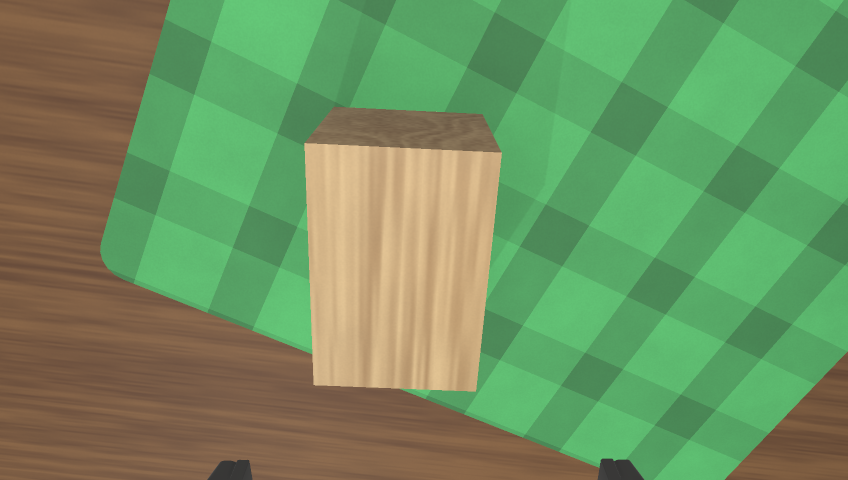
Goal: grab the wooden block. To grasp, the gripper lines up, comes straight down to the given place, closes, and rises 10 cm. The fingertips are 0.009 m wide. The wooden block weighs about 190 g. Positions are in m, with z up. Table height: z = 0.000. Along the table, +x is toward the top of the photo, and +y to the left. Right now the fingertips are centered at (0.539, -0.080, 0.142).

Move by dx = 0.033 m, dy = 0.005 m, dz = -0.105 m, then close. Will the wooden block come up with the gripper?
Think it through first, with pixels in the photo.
Open fingertips: (311, 163) and (507, 162)
Their height above the table: 0.037 m
Way in: clear.
The fingers overlap it by 0.023 m from their tips.
Width at the pads: 0.059 m
Once gripped, the pads press on it head-on.
Weight: about 190 g
Center of mass: (402, 243), 0.034 m horizontally from the middle of where it's gripped
The pads can hold that.
Answer: Yes
